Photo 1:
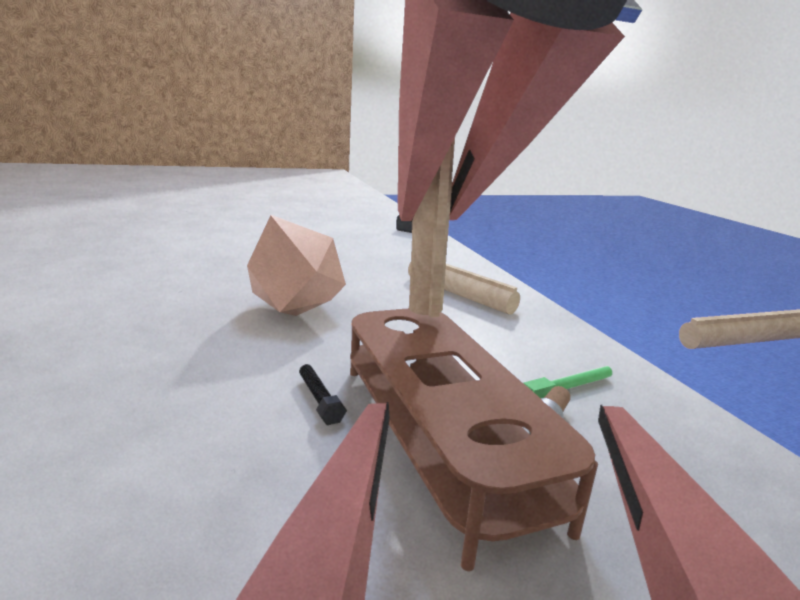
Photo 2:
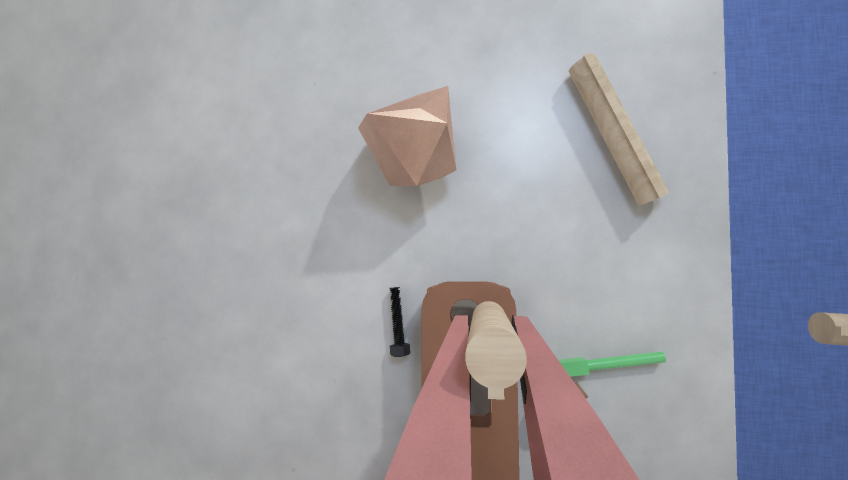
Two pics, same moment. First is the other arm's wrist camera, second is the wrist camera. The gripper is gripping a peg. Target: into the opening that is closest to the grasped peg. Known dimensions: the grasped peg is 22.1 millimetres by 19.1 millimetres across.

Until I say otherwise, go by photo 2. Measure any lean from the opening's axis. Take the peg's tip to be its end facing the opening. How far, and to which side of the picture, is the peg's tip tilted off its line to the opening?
2° to the right
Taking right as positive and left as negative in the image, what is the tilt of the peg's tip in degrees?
2°
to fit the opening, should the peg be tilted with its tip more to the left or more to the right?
left
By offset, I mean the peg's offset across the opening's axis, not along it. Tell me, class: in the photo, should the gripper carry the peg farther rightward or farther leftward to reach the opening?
It should carry it farther leftward.
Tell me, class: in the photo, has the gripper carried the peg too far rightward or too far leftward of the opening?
It has carried it too far rightward.
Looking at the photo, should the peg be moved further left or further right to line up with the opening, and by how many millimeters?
Further left, 13.6 mm
